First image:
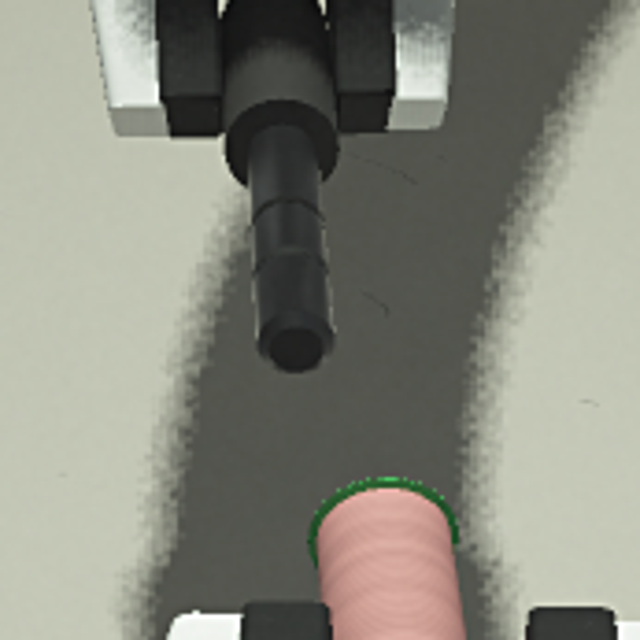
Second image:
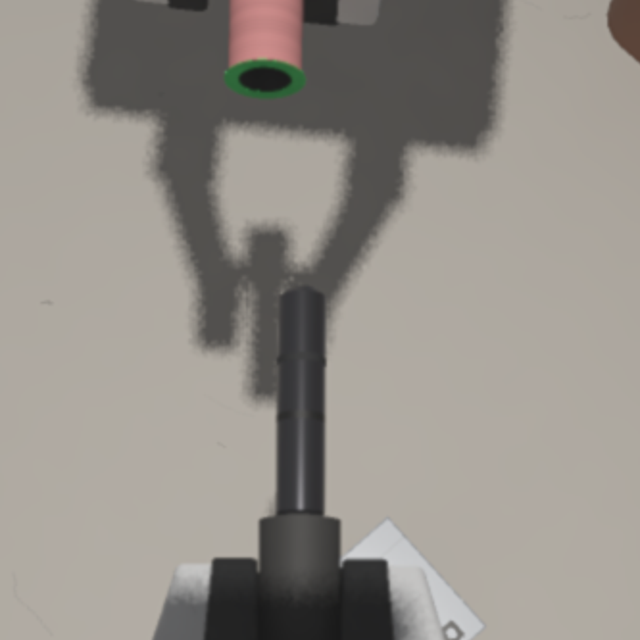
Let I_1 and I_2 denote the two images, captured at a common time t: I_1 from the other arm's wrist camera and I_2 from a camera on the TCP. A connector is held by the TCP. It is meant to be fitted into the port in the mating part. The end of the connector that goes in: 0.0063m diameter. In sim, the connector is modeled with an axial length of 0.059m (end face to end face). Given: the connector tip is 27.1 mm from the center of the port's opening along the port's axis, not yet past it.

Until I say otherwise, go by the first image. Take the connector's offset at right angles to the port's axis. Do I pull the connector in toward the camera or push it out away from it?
Pull it in toward the camera, 1.5 mm.
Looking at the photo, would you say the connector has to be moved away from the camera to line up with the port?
No
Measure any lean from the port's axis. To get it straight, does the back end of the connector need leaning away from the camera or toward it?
Away from the camera
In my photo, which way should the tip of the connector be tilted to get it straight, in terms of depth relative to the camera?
Toward the camera
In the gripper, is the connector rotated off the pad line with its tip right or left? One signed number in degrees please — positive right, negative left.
0
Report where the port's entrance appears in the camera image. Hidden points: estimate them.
(383, 538)
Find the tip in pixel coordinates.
(296, 349)
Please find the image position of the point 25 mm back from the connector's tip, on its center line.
(284, 179)
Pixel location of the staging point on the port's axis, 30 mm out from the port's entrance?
(357, 309)
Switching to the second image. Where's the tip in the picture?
(302, 291)
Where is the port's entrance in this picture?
(265, 79)
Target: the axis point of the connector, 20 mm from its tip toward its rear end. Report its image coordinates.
(300, 443)
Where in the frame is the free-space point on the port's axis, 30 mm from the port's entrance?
(261, 309)
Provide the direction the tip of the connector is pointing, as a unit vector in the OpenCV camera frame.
[0.01, -0.99, 0.11]
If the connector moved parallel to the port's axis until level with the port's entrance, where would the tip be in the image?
(304, 86)
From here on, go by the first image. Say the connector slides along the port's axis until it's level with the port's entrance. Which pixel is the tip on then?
(311, 561)
